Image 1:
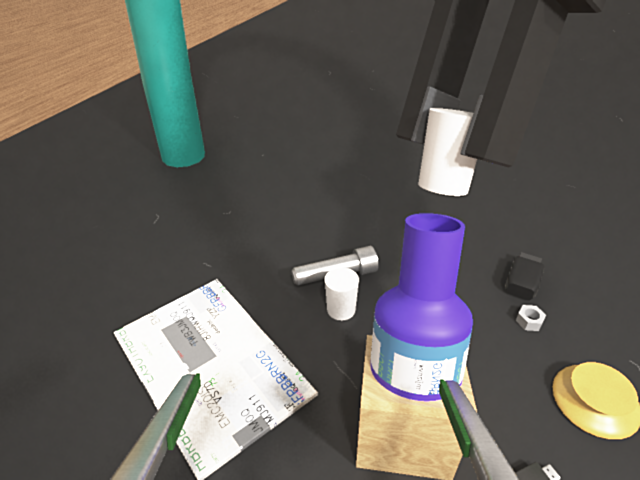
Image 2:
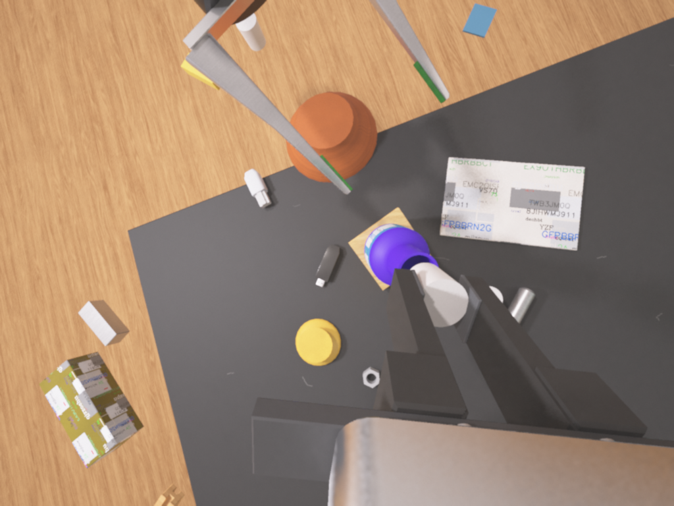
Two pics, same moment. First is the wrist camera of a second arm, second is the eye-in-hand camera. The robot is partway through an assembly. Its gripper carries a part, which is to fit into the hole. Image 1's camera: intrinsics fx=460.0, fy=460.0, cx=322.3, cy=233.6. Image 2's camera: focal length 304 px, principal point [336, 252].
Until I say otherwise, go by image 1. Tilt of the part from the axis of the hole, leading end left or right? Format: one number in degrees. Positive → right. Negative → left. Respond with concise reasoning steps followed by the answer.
Leading end at [442, 187]
30 mm back along its center line: [458, 116]
If it were straight, that would be at [452, 116]
The difference has a component of 5.9 px right
At about 2.56 px/mm, that's 5.9 / 2.56 = 2.3 mm
Its back end leans asin(2.3 / 30) = 4° that way, so its leading end points left
Final answer: -4

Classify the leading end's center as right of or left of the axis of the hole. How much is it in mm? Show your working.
Leading end at [442, 187], hole at [434, 222]
Gap along the axis ≈ 16.3 mm
Pushed straight in, it lands at [438, 223]
Its miss has a component of 3.3 px right
Scale that way ≈ 2.33 px/mm
Offset = 3.3 / 2.33 = 1.4 mm
Final answer: right, 1.4 mm

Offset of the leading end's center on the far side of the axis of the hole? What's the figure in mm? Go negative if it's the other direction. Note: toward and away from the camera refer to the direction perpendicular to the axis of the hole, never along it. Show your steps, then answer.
Image 1: leading end at [442, 187], hole at [434, 222]
Image 2: leading end at [424, 280], hole at [418, 273]
Let g be the gap along the axis, d the offset away from image 1's camera, and s the offset to the right in image 1
s ≈ 1.4 mm
In image 1 it looks 15.2 mm out along the axis: 0.94 g + 0.33 d = 15.2
In image 2 it looks 5.2 mm out along the axis: 0.38 g + 0.86 d - 0.35 s = 5.2
Solving: g = 16.4 mm, d = -0.6 mm
Final answer: -0.6
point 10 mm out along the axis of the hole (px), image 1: [437, 201]
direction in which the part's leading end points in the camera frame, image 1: [-0.11, 0.93, 0.36]
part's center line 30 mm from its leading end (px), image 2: [441, 302]
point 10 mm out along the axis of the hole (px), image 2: [423, 277]
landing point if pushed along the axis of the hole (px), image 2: [415, 273]

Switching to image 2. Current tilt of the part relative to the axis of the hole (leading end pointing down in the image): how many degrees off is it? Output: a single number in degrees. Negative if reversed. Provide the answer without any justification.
-3

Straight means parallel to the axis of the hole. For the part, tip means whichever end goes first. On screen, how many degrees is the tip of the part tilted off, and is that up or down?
3°, up
